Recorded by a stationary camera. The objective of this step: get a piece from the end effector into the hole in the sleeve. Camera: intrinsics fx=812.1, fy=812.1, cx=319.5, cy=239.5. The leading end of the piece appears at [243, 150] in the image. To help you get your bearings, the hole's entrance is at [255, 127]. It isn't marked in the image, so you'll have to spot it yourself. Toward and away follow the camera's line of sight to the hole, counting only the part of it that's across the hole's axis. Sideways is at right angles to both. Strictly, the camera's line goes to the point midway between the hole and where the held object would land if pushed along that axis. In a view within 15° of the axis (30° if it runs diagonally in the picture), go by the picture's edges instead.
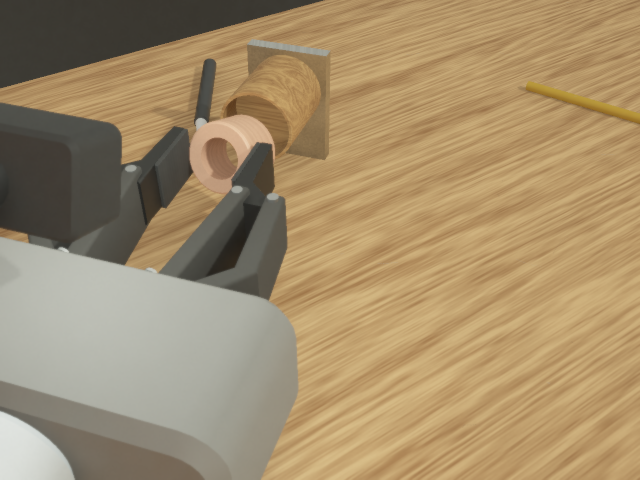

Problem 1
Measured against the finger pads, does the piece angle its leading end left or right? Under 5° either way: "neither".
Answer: Right
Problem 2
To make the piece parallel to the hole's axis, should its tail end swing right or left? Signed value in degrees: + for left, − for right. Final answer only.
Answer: -16
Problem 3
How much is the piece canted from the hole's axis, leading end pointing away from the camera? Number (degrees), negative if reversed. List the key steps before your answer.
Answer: Leading end at [243, 150]
20 mm back along its center line: [221, 157]
If it were straight, that would be at [226, 172]
The difference has a component of 6.3 px closer to the camera
At about 1.72 px/mm, that's 6.3 / 1.72 = 3.7 mm
Its tail end leans asin(3.7 / 20) = 11° that way, so its leading end points farther from the camera
Answer: 11
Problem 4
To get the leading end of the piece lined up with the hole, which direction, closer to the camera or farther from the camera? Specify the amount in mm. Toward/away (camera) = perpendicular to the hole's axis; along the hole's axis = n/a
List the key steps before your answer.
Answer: Leading end at [243, 150], hole at [255, 127]
Gap along the axis ≈ 14.6 mm
Pushed straight in, it lands at [255, 135]
Its miss has a component of 5.6 px farther from the camera
Scale that way ≈ 1.68 px/mm
Offset = 5.6 / 1.68 = 3.3 mm
Answer: 3.3 mm closer
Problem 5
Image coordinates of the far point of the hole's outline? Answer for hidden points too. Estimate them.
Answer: [238, 149]
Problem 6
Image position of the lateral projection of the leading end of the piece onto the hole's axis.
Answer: [243, 142]
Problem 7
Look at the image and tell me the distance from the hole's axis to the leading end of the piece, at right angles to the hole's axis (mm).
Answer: 4.0
